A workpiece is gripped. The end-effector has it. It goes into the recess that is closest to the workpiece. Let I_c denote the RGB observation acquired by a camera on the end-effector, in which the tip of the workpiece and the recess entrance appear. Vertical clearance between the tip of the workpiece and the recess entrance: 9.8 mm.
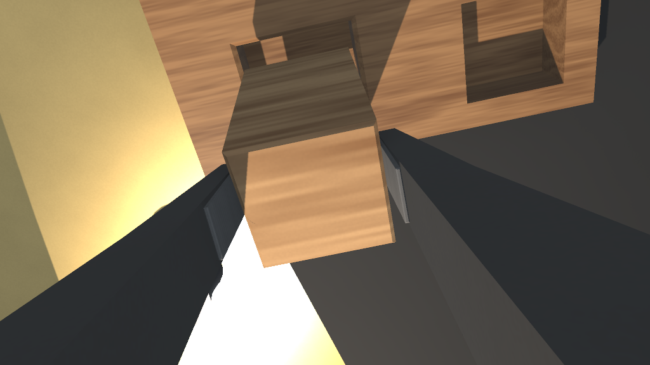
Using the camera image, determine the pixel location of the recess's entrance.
(306, 90)
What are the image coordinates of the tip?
(307, 105)
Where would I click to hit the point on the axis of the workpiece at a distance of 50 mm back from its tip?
(313, 177)
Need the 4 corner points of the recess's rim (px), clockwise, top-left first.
(235, 47), (351, 21), (370, 130), (266, 152)
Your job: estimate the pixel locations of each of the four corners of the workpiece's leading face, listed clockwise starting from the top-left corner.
(248, 71), (345, 49), (361, 137), (273, 156)
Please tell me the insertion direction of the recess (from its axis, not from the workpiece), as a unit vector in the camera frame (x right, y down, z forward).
[-0.05, -0.47, 0.88]
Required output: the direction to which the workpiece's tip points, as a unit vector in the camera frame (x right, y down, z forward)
[-0.06, -0.51, 0.86]
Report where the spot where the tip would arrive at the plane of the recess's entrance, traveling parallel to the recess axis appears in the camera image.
(307, 97)
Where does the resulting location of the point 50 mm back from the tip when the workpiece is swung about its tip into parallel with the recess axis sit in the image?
(311, 169)
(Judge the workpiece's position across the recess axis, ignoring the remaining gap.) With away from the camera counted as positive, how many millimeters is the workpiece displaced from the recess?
2.5 mm
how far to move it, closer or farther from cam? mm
closer, 2.5 mm
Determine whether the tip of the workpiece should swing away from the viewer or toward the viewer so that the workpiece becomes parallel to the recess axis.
away
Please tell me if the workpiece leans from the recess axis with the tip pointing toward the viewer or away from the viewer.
toward
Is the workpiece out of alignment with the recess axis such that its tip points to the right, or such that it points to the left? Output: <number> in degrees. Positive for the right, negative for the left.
-0.4
